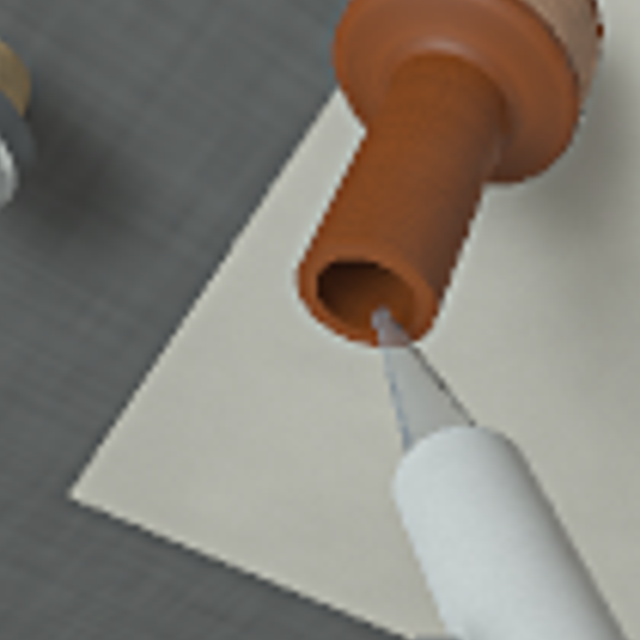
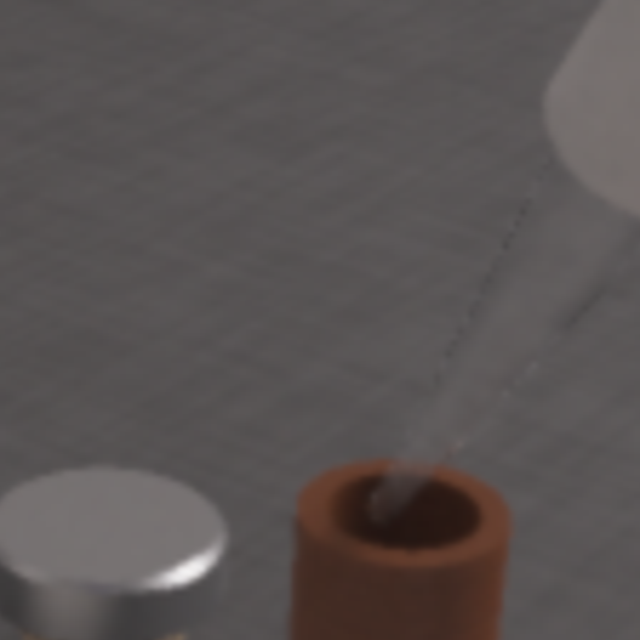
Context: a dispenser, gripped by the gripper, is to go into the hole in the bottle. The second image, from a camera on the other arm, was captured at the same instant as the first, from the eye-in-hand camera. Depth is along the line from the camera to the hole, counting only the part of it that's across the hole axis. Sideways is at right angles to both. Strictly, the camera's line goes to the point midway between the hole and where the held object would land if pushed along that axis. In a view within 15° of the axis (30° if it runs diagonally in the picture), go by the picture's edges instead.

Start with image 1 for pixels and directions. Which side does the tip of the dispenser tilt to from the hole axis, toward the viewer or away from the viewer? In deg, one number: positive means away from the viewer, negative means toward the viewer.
26
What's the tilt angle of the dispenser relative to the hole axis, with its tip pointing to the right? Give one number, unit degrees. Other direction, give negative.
-17
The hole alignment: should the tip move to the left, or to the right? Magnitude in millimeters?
2.5 mm left
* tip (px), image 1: (381, 314)
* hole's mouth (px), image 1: (367, 297)
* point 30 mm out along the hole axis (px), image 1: (302, 448)
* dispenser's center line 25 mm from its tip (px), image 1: (418, 390)
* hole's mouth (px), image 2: (404, 511)
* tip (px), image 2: (379, 513)
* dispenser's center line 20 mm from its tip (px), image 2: (472, 381)
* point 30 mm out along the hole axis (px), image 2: (431, 186)
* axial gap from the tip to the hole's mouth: 0.7 mm
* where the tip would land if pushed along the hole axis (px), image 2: (378, 520)
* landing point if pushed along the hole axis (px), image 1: (382, 311)
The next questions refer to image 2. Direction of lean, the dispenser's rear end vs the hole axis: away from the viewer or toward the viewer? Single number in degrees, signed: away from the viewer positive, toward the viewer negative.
-25
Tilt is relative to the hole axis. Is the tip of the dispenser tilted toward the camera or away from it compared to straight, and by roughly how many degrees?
Away from the camera, 25°
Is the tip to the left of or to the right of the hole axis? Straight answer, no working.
left
